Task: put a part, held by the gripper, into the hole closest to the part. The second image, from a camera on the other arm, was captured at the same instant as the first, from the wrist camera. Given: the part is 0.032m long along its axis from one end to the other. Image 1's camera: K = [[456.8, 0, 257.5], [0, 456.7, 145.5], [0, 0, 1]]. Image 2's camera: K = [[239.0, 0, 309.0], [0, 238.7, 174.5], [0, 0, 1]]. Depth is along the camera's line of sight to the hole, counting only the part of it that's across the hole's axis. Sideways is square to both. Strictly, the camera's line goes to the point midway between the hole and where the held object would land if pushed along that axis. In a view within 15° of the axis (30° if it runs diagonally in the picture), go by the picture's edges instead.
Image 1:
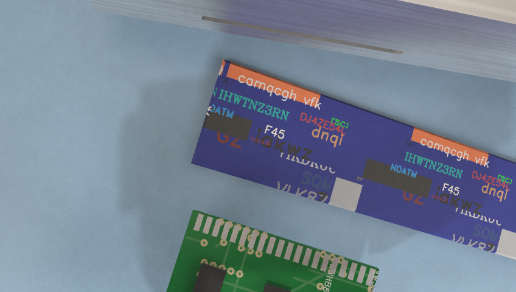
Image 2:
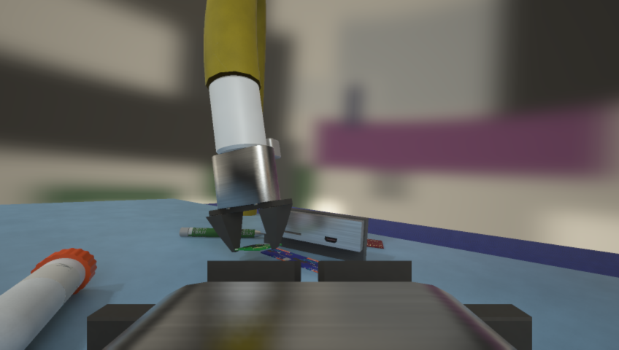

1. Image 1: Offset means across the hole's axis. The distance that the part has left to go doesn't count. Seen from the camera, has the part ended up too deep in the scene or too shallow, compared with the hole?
Too deep
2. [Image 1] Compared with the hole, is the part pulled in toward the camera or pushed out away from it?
Pushed out
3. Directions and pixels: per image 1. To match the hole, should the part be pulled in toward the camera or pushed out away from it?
Pulled in
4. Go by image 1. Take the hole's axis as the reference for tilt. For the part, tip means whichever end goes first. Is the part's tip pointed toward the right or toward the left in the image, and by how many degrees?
Toward the right, 11.0°
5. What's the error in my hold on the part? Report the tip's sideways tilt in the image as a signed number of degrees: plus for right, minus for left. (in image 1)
11.0°
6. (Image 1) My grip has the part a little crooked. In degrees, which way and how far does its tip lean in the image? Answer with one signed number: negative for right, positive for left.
-11.0°
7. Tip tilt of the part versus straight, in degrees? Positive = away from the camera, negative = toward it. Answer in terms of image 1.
+3.7°
